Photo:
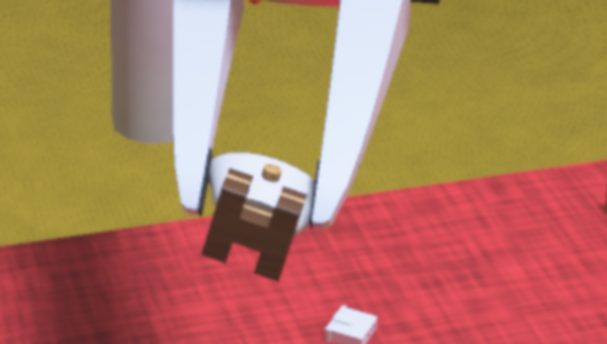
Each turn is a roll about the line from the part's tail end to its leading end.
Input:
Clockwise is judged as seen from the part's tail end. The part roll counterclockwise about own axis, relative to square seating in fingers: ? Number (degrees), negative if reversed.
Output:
+14.1
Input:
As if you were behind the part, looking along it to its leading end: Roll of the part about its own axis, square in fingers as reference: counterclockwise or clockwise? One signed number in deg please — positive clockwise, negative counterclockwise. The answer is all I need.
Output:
-14.1
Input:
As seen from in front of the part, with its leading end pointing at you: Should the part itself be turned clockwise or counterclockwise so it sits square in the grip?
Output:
counterclockwise
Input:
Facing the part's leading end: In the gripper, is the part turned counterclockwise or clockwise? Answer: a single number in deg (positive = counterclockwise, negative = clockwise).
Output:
-14.1
